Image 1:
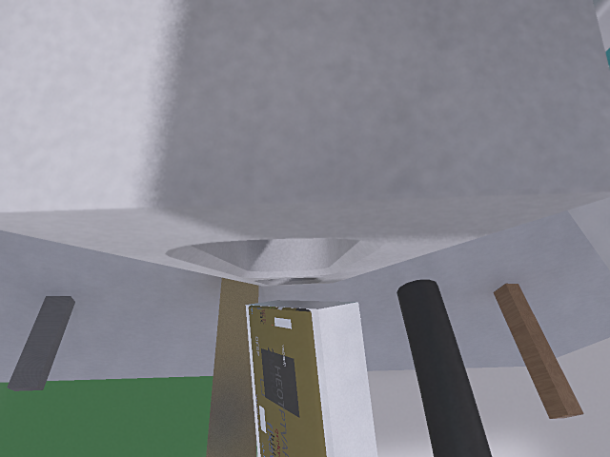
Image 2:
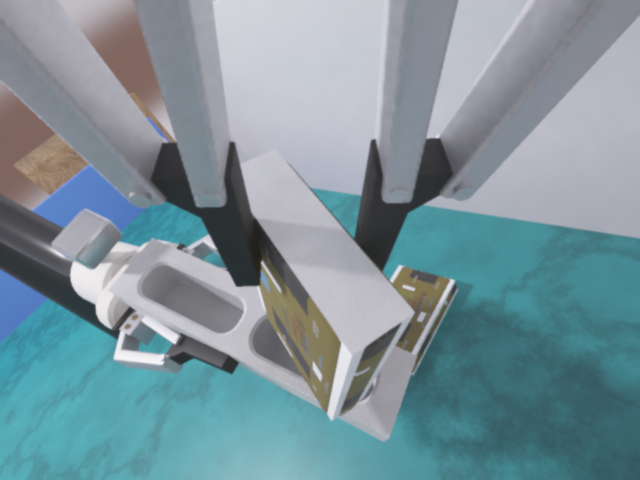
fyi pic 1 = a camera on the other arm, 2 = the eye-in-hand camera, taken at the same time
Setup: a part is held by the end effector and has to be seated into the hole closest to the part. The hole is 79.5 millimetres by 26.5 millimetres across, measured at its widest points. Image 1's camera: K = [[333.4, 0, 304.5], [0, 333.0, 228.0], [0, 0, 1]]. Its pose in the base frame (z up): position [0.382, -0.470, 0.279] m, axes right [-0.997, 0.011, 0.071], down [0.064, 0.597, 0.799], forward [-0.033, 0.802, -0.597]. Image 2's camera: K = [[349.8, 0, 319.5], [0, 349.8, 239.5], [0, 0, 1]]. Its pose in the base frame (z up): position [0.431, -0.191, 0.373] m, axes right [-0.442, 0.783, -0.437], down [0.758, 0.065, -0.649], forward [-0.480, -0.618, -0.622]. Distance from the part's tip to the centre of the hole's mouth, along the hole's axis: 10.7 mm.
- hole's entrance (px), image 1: [291, 282]
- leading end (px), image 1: [292, 303]
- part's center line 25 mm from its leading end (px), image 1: [297, 355]
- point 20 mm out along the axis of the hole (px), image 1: [293, 323]
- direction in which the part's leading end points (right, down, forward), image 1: [-0.11, -0.99, 0.13]
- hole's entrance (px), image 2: [311, 355]
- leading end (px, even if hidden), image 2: [310, 350]
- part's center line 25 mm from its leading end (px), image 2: [309, 335]
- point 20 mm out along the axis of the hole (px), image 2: [308, 345]
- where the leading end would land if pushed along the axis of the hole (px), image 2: [311, 355]
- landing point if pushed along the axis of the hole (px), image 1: [292, 282]

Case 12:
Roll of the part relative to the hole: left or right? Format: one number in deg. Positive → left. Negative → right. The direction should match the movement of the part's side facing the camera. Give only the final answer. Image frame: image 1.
-31

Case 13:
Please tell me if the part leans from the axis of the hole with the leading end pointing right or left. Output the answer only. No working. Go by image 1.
left

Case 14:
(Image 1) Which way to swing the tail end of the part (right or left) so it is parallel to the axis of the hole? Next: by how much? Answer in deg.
4° left

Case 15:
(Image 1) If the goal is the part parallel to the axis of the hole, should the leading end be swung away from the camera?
yes

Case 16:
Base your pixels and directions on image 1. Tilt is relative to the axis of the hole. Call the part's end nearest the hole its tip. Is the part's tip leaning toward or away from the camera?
It's leaning toward the camera.

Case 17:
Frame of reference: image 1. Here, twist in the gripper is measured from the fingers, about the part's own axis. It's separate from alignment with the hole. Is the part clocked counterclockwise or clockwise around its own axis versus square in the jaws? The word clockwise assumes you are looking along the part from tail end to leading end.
counterclockwise
